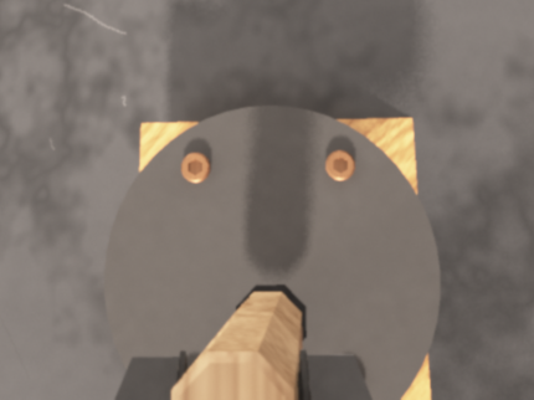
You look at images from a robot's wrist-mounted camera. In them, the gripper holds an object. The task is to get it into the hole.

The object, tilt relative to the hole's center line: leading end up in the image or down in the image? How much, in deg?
0 degrees
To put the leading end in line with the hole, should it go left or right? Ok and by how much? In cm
right, 0.01 cm
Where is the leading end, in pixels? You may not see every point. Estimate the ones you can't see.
(268, 327)
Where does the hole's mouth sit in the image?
(271, 321)
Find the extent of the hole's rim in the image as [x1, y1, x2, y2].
[236, 284, 306, 359]
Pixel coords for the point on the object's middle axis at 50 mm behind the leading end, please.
(243, 389)
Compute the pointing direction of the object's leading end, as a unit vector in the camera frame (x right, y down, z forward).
[0.07, 0.26, 0.96]
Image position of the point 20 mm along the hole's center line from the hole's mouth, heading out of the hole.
(263, 338)
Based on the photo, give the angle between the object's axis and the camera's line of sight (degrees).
8 degrees
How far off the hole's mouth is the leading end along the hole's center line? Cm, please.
Hard to tell when looking along the axis: roughly 0.00 to 1.00 cm. A side view would help.
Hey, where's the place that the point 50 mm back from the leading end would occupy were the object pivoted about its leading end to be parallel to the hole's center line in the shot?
(241, 390)
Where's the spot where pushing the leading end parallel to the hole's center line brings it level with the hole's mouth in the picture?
(270, 322)
